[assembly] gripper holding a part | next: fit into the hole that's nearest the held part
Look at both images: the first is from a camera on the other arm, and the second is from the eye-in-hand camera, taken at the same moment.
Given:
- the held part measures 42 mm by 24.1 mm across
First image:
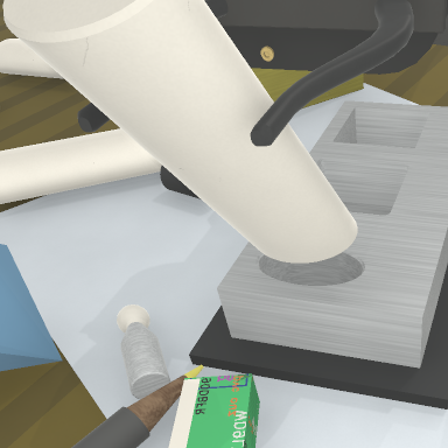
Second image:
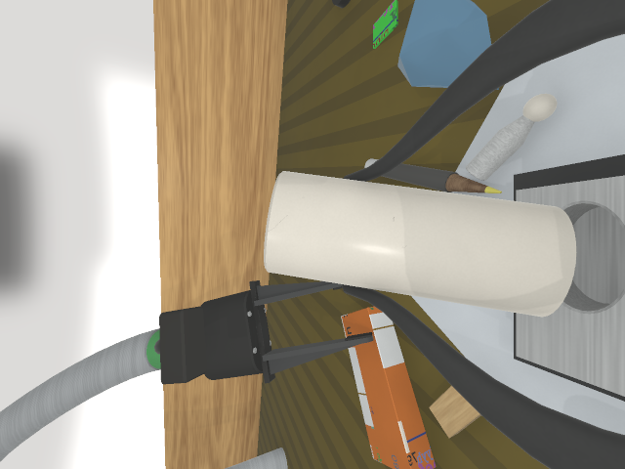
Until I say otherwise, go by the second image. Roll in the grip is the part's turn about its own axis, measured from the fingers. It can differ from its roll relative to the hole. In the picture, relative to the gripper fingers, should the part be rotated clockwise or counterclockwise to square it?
It should be rotated clockwise.

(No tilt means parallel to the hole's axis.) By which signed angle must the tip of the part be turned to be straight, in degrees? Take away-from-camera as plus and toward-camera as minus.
+28°

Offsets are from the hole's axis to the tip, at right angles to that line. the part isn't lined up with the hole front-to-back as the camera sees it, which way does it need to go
forward, toward the camera

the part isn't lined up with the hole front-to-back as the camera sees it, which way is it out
back, away from the camera

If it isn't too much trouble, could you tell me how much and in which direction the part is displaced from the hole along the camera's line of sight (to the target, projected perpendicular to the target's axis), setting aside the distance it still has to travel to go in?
4 mm away from the camera

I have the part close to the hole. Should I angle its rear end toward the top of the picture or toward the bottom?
Bottom

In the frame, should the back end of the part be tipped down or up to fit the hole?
down
